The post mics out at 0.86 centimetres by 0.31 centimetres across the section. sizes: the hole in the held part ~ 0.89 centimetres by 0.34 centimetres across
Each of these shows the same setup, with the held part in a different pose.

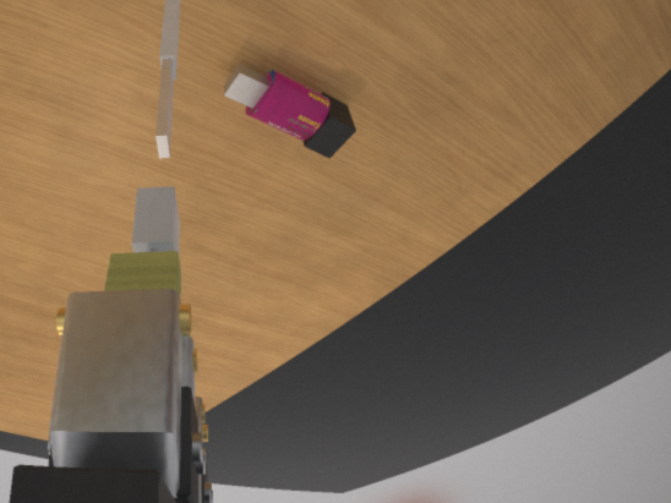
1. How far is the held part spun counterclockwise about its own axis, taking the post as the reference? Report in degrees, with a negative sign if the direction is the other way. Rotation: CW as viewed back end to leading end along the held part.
0

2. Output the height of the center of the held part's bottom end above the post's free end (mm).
24 mm

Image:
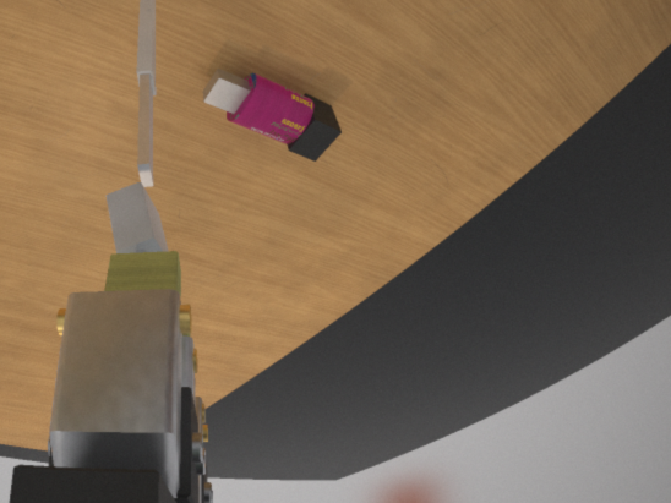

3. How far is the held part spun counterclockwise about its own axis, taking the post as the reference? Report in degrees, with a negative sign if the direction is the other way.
12

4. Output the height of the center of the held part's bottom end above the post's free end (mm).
10 mm

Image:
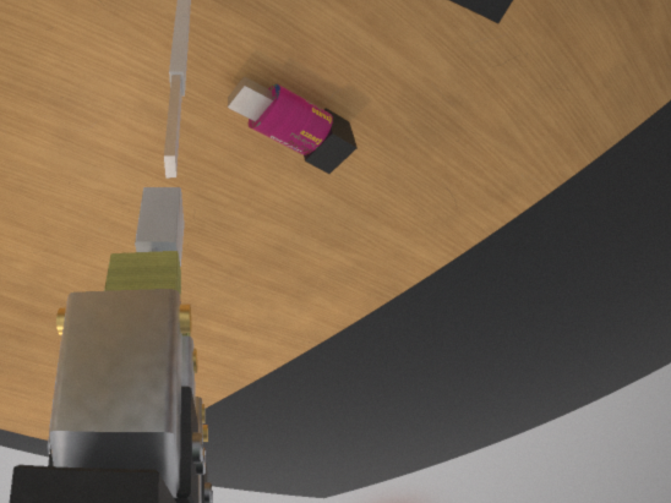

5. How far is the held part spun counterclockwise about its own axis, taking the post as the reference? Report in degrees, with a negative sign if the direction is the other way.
1

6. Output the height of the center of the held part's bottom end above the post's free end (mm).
20 mm

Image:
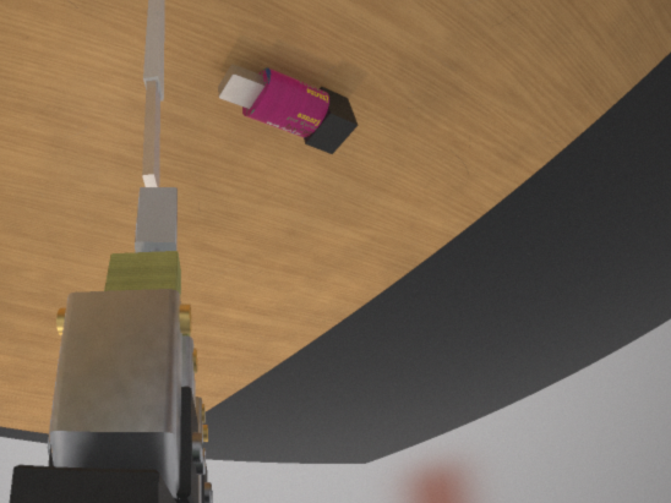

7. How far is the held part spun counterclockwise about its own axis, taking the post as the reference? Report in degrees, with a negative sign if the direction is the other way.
-8

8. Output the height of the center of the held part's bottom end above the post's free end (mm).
9 mm

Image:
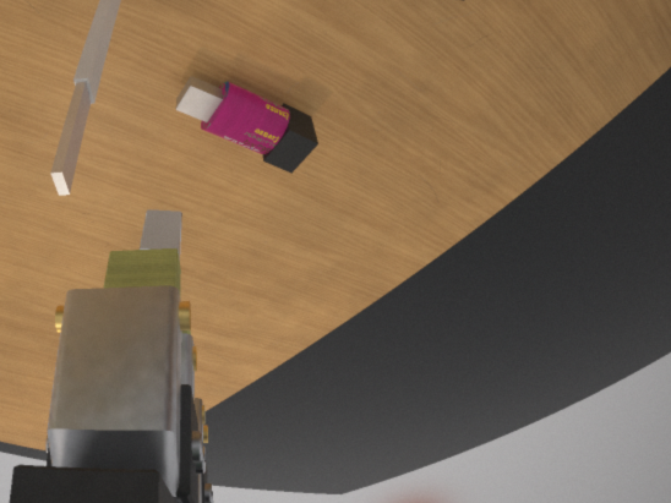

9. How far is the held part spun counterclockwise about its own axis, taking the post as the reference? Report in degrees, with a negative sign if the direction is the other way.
-7

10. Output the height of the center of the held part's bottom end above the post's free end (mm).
8 mm

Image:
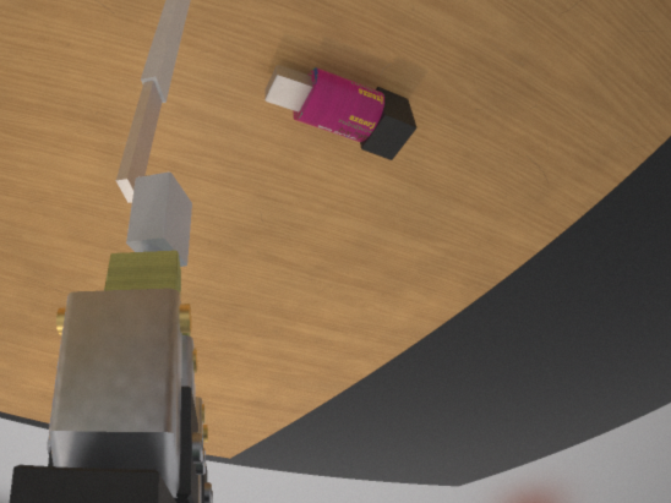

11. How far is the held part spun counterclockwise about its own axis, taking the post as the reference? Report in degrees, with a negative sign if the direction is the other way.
4

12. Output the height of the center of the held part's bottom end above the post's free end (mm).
1 mm
